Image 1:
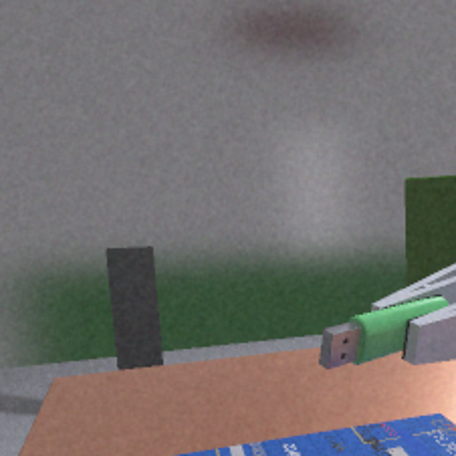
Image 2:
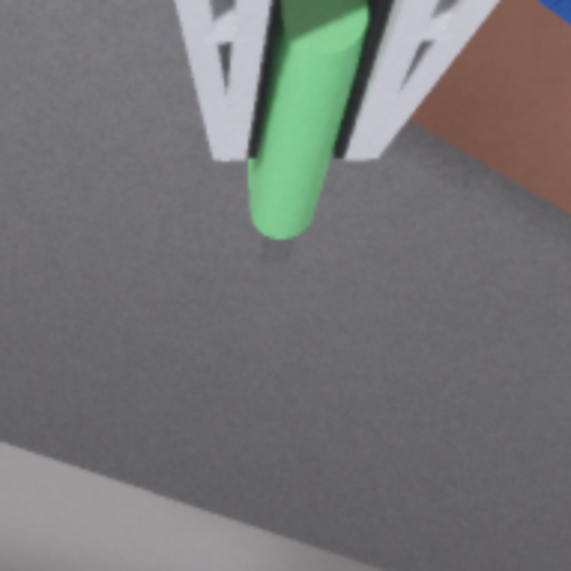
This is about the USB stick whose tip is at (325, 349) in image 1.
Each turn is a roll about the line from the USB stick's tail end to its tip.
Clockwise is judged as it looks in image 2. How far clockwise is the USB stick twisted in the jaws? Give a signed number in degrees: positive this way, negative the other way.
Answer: -4.2
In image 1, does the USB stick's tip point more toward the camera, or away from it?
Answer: Toward
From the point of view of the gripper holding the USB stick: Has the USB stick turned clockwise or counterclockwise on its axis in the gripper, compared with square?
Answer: Counterclockwise
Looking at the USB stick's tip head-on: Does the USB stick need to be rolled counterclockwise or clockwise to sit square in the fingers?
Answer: Counterclockwise
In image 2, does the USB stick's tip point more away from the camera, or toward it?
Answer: Away
